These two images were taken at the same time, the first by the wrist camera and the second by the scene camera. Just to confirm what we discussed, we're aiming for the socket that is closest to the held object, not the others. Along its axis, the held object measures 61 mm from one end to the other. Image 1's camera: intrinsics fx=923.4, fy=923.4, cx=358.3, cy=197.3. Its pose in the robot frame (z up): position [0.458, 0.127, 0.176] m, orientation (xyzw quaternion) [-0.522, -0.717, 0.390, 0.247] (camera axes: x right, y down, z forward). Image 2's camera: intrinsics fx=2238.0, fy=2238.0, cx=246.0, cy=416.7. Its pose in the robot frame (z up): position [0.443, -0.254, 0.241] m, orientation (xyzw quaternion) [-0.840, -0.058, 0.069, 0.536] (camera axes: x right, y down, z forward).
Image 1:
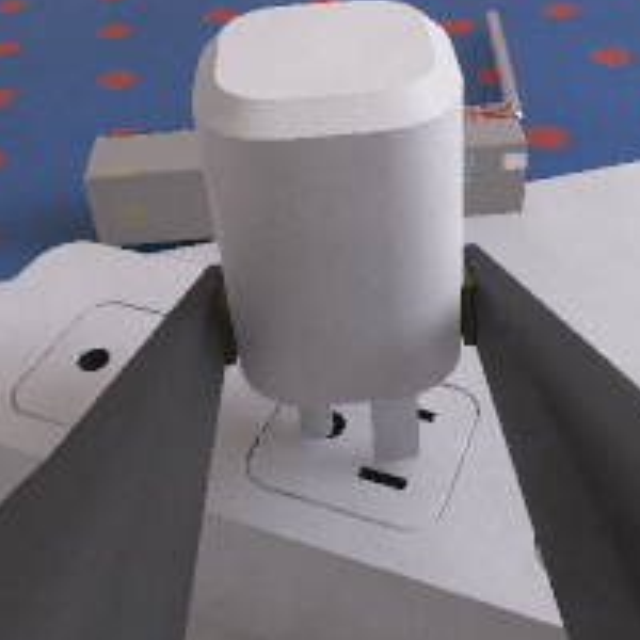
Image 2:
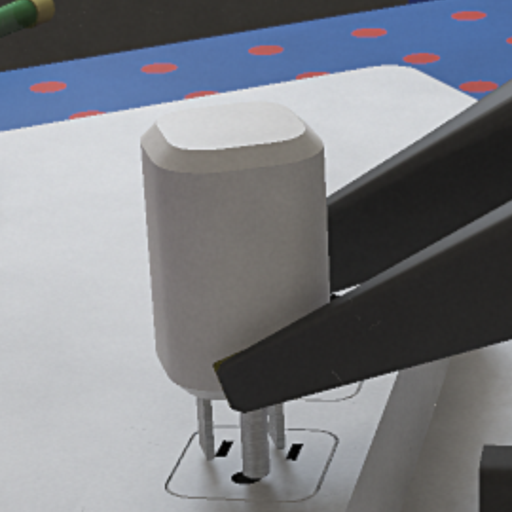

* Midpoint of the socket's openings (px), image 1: [364, 434]
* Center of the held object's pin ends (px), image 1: [357, 425]
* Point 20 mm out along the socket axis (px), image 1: [357, 334]
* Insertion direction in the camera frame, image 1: [0.05, 0.82, 0.57]
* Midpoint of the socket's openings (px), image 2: [253, 462]
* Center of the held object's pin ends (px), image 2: [249, 460]
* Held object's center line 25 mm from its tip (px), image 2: [241, 328]
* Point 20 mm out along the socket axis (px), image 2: [247, 358]
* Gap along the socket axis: 1.1 mm
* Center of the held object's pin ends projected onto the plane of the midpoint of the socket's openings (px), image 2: [249, 465]
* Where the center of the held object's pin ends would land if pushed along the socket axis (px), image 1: [358, 430]

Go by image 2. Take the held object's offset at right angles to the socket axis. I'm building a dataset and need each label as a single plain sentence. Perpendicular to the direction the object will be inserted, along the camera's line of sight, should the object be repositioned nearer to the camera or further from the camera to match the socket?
It should be repositioned further from the camera.

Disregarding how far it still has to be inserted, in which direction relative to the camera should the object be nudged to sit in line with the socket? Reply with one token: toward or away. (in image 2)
away

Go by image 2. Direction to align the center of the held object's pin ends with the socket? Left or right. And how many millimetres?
0.7 mm right

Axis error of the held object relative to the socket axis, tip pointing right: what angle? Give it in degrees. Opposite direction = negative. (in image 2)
0

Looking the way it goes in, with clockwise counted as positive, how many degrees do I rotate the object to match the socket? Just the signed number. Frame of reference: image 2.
+25
